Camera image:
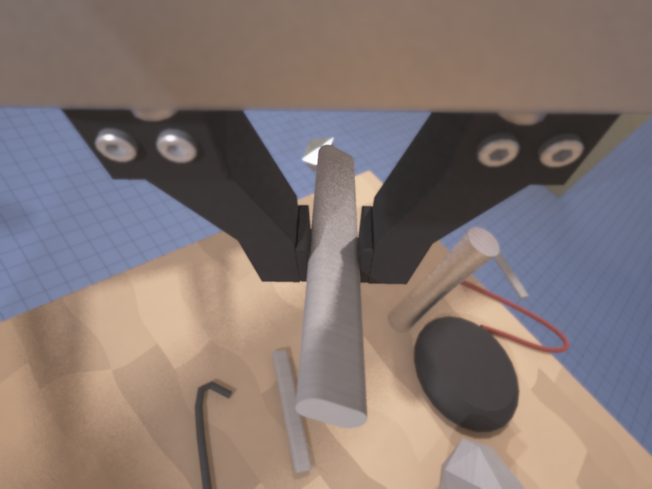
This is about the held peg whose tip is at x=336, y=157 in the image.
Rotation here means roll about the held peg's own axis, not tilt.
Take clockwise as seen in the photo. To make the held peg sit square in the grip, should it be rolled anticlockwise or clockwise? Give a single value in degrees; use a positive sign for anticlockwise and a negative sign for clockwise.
30
